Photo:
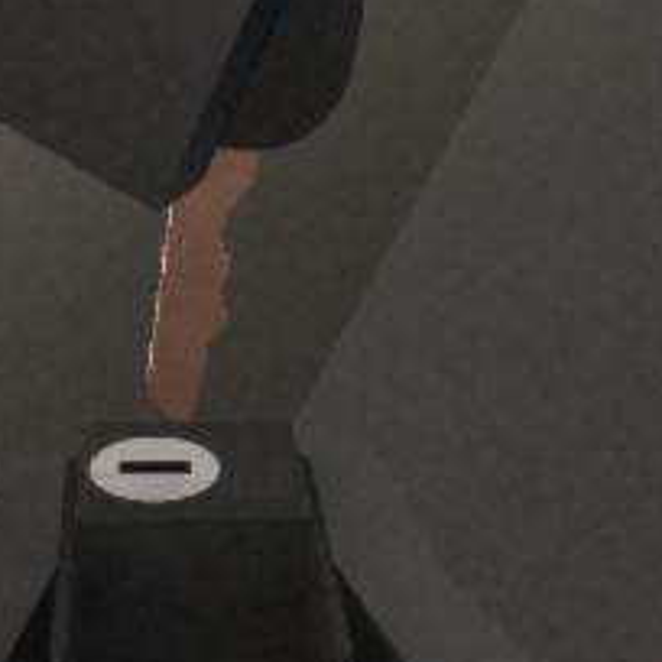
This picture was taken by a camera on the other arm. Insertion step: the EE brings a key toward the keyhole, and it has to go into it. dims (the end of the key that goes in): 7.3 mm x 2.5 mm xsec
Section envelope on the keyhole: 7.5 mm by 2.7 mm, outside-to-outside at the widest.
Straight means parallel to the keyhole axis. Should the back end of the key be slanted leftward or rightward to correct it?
It should be slanted leftward.
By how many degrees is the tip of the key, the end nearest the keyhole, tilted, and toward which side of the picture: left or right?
7.3° to the left
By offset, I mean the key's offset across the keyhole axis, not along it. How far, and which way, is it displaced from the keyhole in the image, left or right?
2.5 mm right
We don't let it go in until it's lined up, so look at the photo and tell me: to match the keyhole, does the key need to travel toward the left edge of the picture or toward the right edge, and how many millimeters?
Toward the left edge, 2.5 mm
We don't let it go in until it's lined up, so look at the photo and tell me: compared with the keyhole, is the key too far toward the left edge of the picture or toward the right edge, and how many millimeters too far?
Toward the right edge, 2.5 mm
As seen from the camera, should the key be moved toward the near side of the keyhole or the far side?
near
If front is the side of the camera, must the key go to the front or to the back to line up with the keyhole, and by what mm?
To the front, 2.3 mm.
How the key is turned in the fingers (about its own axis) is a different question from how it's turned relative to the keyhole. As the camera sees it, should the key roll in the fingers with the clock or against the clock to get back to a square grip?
with the clock
